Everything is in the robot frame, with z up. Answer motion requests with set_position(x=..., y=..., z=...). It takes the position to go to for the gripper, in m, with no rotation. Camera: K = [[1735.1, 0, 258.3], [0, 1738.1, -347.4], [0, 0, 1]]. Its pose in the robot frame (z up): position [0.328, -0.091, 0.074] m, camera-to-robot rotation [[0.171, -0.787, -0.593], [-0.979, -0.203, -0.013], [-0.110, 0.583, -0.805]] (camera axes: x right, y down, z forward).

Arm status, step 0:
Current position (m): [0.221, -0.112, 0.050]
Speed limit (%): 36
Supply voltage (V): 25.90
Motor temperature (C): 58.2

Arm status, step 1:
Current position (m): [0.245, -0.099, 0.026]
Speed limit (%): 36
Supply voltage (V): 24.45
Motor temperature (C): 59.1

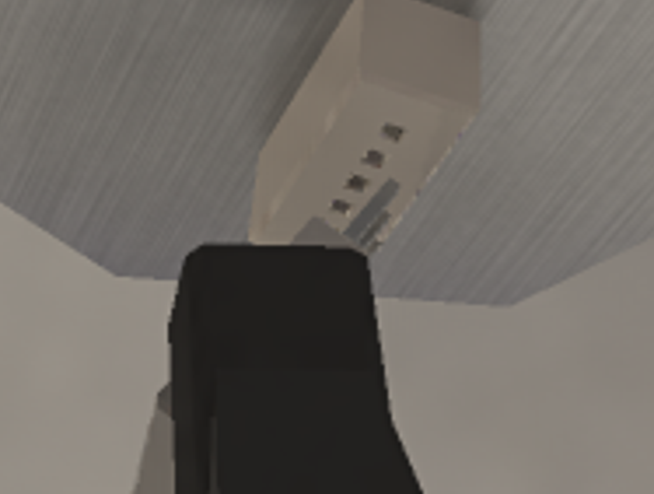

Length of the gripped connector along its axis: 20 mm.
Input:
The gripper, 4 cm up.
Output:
set_position(x=0.245, y=-0.099, z=0.066)
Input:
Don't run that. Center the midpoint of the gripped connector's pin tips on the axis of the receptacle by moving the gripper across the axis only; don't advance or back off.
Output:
set_position(x=0.246, y=-0.098, z=0.026)
